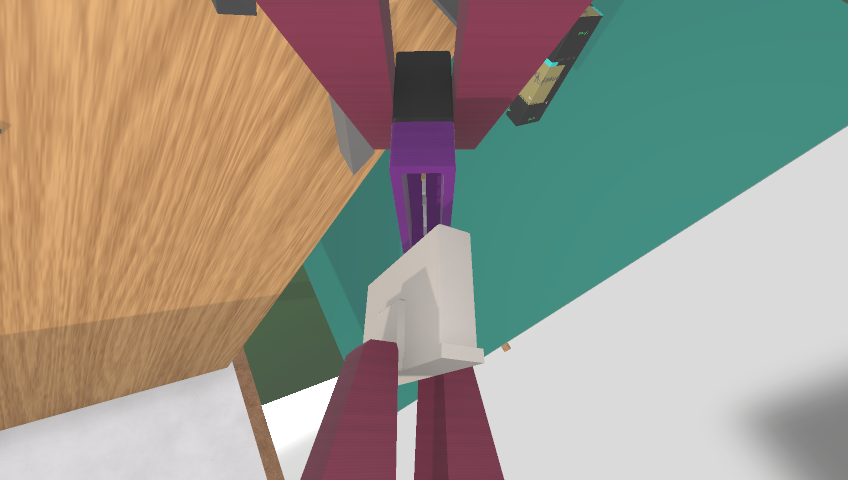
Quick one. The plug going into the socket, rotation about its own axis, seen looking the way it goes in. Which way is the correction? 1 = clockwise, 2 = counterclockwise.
2

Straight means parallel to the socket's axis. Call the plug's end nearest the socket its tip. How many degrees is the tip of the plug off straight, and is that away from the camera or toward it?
2°, away from the camera

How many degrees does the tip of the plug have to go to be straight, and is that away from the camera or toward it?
2°, toward the camera

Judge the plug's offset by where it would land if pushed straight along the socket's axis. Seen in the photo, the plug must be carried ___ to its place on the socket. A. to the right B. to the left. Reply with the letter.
A

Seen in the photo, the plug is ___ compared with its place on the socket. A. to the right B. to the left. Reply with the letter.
B

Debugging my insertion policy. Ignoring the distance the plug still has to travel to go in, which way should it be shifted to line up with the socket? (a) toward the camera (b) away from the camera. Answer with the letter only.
a
